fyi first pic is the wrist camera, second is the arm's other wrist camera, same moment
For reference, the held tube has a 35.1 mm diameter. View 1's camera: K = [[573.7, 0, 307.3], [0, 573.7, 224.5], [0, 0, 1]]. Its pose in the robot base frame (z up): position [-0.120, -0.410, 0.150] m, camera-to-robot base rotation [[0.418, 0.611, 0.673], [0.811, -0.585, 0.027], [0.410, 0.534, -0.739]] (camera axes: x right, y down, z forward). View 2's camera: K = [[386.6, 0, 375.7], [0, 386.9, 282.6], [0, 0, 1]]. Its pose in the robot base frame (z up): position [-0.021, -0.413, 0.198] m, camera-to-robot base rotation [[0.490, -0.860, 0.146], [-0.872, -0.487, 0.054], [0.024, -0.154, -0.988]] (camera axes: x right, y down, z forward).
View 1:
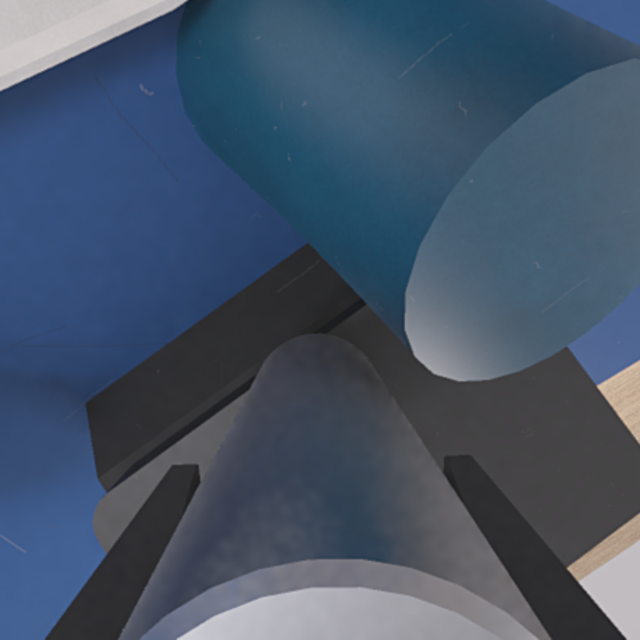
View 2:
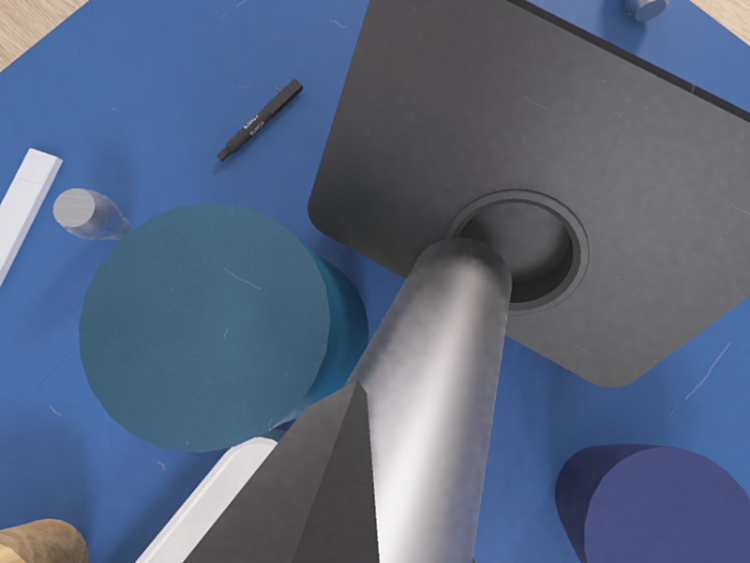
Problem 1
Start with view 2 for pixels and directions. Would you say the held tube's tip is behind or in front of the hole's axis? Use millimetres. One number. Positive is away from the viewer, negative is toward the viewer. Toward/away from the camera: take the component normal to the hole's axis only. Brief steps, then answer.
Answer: View 2: tip at (460, 281), hole at (510, 259)
View 1: tip at (317, 398), hole at (325, 469)
Let g be the gap along the axis, d the offset away from view 2's camera, and s the offset to the right in view 2
s ≈ -14.7 mm
In view 2 it looks 9.8 mm out along the axis: 0.46 g + 0.88 d + 0.1 s = 9.8
In view 1 it looks -18.0 mm out along the axis: 0.34 g - 0.57 d + 0.75 s = -18.0
Solving: g = 0.5 mm, d = 12.5 mm
So: 12.5
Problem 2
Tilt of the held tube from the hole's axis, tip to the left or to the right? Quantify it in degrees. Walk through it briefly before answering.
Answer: Tip at (460, 281)
50 mm back along its center line: (426, 378)
If it were straight, that would be at (430, 379)
The difference has a component of 3.7 px to the left
At about 3.91 px/mm, that's 3.7 / 3.91 = 0.9 mm
Its rear end leans asin(0.9 / 50) = 1° that way, so its tip points to the right
So: Right, 1°
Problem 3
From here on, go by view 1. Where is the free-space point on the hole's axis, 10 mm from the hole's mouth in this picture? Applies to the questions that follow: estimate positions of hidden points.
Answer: (325, 483)
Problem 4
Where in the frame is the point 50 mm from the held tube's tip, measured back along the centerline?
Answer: (320, 457)
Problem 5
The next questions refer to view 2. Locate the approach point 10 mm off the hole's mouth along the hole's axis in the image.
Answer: (508, 273)
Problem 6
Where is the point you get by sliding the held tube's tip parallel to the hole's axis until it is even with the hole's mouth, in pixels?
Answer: (460, 281)
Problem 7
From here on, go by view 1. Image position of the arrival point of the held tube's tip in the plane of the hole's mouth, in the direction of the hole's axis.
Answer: (317, 397)
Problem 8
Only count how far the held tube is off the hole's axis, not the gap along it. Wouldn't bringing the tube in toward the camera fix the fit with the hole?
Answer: No
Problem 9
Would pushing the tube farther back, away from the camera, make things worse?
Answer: No
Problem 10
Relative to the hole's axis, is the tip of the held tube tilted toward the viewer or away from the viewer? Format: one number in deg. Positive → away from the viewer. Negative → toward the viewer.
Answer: 1
